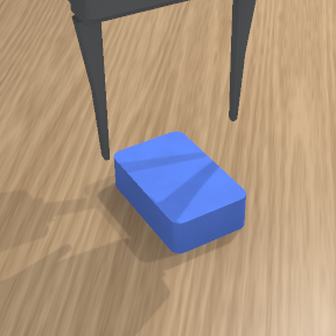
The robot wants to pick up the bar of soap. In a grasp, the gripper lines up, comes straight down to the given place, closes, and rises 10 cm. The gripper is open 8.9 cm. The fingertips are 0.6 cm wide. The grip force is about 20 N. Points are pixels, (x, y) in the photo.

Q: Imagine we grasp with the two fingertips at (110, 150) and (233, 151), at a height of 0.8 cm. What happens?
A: A finger catches its edge, and pushes it aside.
